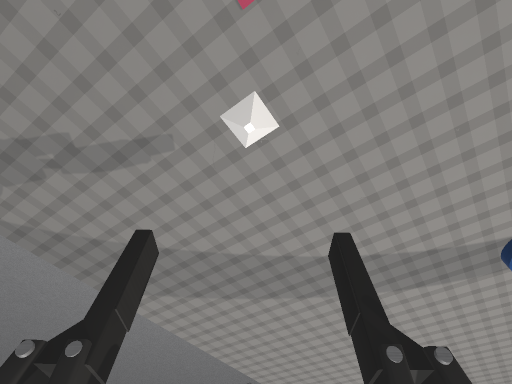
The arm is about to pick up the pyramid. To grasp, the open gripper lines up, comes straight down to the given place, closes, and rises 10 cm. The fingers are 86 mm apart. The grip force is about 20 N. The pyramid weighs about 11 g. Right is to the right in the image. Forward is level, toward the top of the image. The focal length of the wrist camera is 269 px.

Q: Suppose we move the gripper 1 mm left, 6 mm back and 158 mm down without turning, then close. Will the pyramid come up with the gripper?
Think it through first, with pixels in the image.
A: Open fingertips: (206, 125) and (294, 126)
Their height above the table: 11 mm
Way in: clear.
The fingers overlap it by 6 mm from their tips.
They meet a corner or a slope.
That's too steep for friction to hold.
Answer: No
